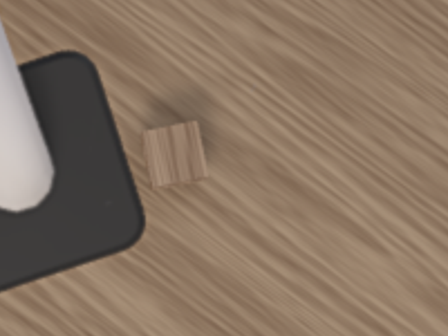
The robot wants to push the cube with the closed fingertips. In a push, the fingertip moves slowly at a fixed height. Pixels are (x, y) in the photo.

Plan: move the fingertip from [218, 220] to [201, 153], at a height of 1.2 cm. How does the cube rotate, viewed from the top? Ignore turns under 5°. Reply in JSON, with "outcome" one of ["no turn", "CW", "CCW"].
{"outcome": "CCW"}
